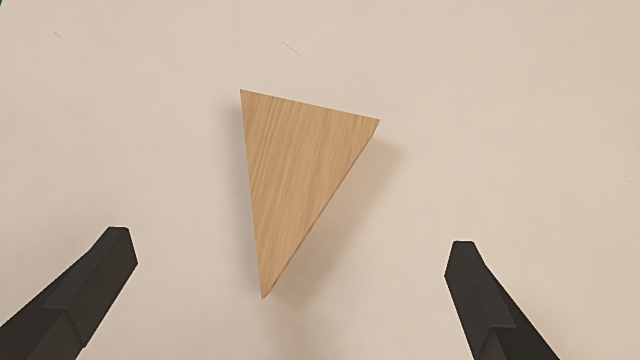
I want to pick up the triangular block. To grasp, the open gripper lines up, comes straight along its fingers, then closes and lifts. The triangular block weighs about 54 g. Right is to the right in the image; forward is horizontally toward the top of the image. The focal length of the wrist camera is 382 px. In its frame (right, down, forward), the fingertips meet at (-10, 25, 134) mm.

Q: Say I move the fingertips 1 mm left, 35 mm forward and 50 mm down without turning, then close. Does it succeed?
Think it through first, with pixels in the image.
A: Open fingertips: (186, 175) and (408, 184)
Their height above the table: 18 mm
Way in: clear.
The fingers overlap it by 18 mm from their tips.
Width at the pads: 47 mm
Once gripped, the pads press on it about 20° from head-on.
Weight: about 54 g
Center of mass: (296, 171)
The pads can hold that.
Answer: Yes.
